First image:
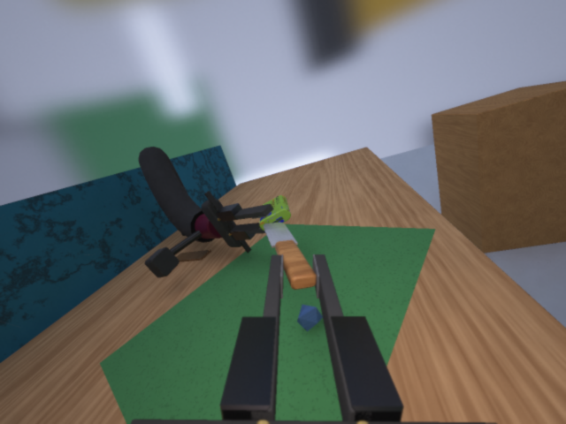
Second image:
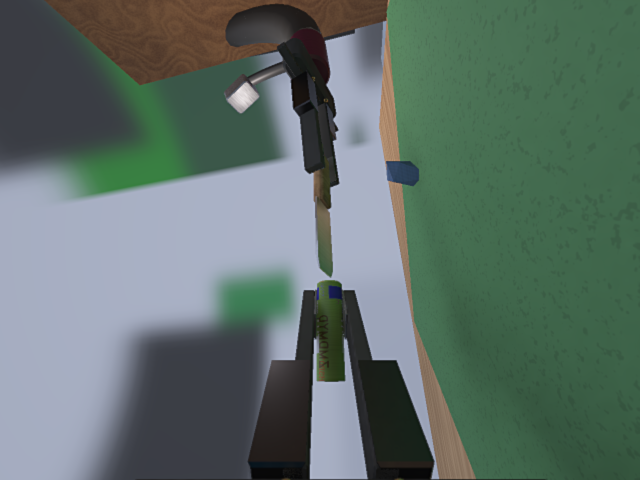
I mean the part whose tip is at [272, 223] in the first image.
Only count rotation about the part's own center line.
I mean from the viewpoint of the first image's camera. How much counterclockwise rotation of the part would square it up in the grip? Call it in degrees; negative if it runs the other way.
-0.7
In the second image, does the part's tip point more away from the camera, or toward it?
toward
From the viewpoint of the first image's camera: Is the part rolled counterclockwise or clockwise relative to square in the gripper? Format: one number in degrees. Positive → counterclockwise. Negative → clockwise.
0.7
